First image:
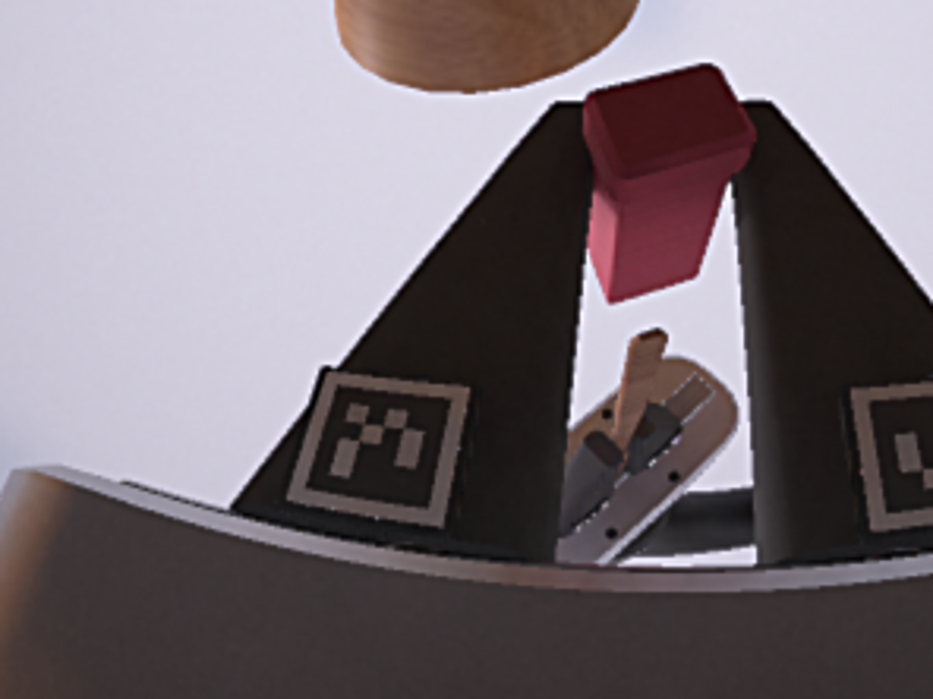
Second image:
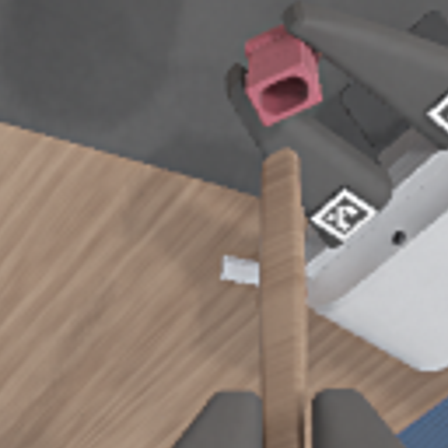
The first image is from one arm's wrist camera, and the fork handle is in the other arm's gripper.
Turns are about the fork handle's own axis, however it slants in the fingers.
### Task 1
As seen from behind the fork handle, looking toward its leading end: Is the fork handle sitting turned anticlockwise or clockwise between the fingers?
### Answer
Anticlockwise
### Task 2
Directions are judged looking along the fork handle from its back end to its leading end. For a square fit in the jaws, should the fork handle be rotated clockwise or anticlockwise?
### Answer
Clockwise
